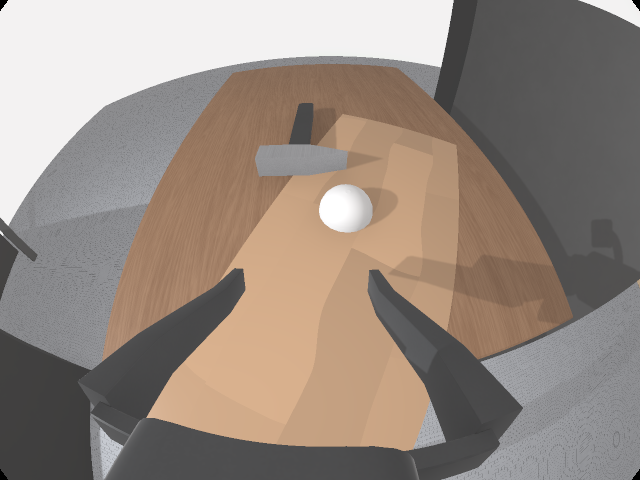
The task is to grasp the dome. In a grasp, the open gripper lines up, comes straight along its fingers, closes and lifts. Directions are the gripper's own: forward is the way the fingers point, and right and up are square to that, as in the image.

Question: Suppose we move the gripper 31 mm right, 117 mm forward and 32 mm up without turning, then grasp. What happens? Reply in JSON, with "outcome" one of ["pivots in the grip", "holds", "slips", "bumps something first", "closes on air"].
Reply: {"outcome": "holds"}

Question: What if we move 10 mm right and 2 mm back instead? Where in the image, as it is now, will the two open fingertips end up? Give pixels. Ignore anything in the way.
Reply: (260, 281) and (386, 282)

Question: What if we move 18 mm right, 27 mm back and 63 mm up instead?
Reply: (256, 165) and (426, 168)

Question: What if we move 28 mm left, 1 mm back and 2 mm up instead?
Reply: (201, 274) and (320, 278)

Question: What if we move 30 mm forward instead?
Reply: (256, 262) and (361, 263)
